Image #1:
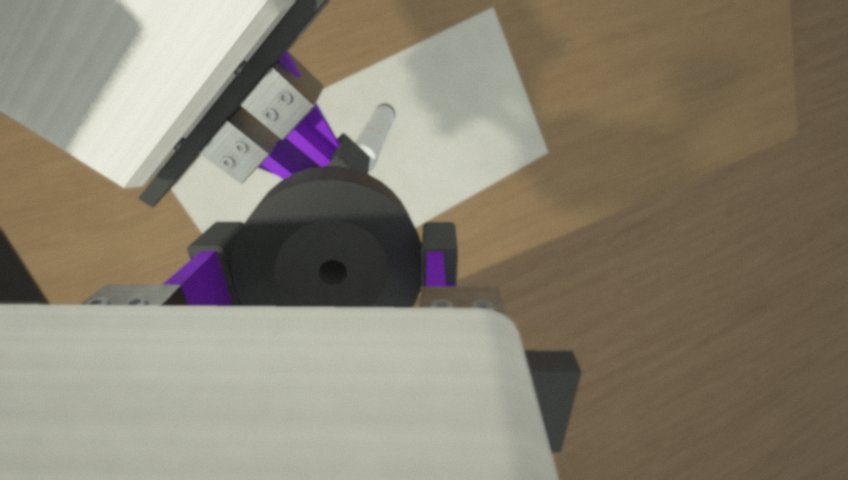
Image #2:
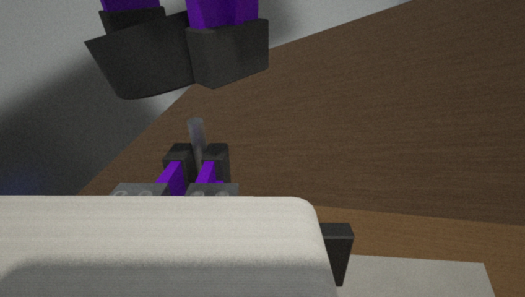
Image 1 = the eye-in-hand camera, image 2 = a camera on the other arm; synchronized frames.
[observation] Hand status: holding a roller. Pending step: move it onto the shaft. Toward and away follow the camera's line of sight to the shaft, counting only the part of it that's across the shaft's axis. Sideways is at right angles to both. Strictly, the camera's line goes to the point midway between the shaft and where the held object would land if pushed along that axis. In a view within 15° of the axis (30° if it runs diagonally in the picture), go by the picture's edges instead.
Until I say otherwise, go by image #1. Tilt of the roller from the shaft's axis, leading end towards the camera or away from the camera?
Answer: away
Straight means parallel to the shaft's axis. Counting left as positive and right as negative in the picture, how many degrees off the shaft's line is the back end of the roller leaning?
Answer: -7°
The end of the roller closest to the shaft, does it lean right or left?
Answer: It leans left.
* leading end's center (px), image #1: [334, 245]
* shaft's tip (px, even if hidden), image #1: [333, 214]
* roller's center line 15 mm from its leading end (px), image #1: [333, 265]
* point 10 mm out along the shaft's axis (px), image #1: [326, 227]
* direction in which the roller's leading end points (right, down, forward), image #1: [-0.18, -0.36, 0.91]
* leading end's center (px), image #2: [182, 72]
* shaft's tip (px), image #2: [195, 120]
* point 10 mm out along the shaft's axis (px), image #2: [191, 99]
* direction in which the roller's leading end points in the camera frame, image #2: [0.25, 0.81, 0.53]
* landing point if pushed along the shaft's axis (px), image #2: [191, 116]
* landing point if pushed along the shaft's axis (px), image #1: [347, 218]
